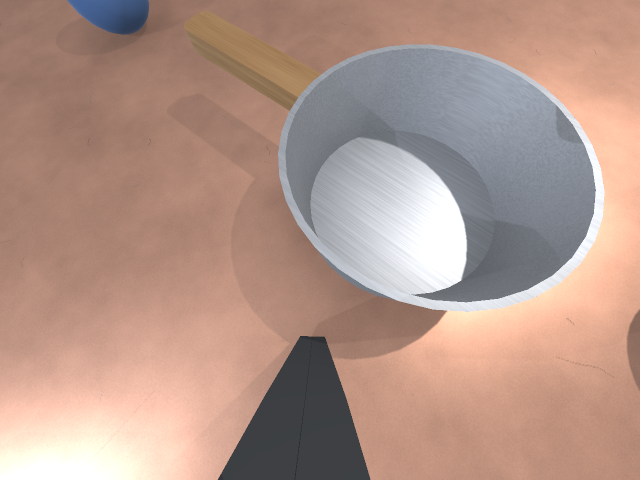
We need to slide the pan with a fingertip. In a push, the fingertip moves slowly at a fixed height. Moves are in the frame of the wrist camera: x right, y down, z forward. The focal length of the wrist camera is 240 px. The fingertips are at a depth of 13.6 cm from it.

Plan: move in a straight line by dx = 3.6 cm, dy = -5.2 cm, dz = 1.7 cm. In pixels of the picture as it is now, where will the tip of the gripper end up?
(368, 249)

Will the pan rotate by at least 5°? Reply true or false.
false

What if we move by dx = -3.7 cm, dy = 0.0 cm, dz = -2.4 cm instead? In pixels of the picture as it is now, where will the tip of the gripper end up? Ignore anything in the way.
(232, 363)
